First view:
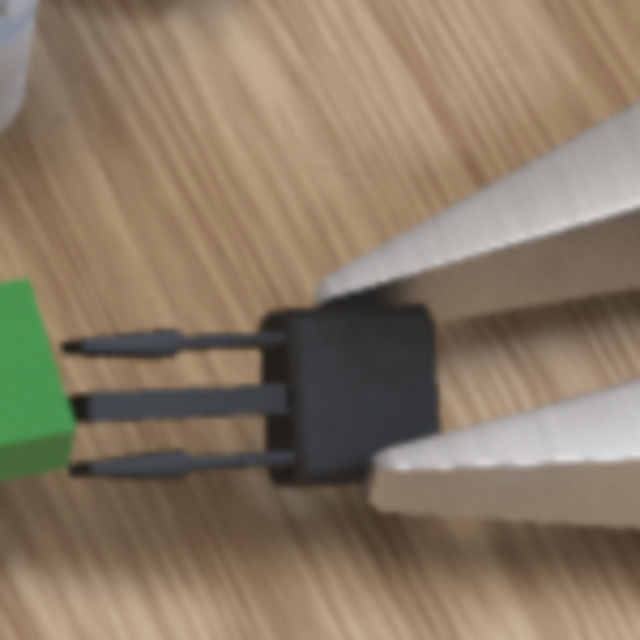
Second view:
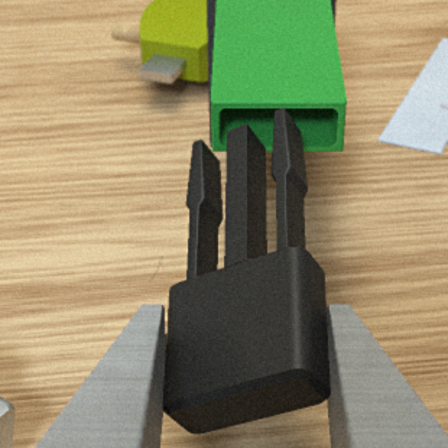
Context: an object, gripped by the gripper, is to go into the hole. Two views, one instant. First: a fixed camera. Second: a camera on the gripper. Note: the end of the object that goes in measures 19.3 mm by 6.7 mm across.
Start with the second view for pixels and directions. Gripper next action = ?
Tilt the object's tail end 16° toward the camera, pivoting on its tip. Twist it 28° clockwise, as seen from its tail end. Move the object 5.3 mm right and 0.6 mm toward the camera. Then push it straight in.
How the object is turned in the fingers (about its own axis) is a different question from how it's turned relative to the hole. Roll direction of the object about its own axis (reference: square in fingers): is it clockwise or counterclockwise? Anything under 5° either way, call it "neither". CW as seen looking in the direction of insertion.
counterclockwise
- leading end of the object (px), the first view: x=76, y=408
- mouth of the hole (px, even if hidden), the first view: x=49, y=372
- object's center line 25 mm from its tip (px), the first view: x=249, y=400
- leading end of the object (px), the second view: x=246, y=137
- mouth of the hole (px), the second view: x=278, y=127
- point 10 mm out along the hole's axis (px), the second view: x=279, y=158
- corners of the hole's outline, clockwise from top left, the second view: x=218, y=108, x=338, y=108, x=336, y=146, x=219, y=146
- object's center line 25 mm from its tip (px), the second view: x=246, y=256
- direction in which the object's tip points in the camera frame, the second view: [0.00, -0.81, 0.58]
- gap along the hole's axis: 2.1 mm
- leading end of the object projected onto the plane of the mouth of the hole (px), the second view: x=246, y=131
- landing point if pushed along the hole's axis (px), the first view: x=60, y=411
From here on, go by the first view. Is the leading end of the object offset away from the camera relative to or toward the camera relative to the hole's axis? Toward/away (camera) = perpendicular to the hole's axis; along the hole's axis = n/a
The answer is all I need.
toward
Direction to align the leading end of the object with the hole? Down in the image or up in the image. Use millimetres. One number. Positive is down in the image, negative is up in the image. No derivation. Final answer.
-5.1
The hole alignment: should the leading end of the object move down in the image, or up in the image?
up
